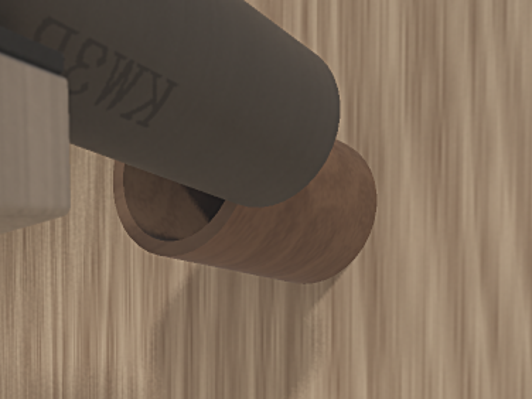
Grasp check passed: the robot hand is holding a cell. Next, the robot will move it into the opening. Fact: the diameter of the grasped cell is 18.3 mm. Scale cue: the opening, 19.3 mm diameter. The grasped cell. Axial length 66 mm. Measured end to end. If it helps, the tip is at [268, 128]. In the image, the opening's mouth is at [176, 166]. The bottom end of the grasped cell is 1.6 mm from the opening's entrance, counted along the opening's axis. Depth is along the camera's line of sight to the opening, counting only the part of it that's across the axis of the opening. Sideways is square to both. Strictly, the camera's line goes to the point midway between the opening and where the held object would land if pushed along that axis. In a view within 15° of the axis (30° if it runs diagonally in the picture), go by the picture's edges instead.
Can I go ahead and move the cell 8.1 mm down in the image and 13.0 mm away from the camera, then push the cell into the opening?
No. Tilt the cell's back end 2 degrees away from the camera, pivoting on its tip. Then make that move, and guide it straight in.

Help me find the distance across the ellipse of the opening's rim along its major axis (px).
154

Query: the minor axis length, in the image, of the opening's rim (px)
109

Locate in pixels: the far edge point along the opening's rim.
[128, 145]

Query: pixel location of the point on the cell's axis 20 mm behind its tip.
[164, 72]

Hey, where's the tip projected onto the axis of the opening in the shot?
[168, 163]

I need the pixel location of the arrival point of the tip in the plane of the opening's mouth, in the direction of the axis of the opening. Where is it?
[276, 131]

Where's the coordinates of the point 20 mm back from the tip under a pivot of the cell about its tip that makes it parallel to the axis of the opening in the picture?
[156, 76]
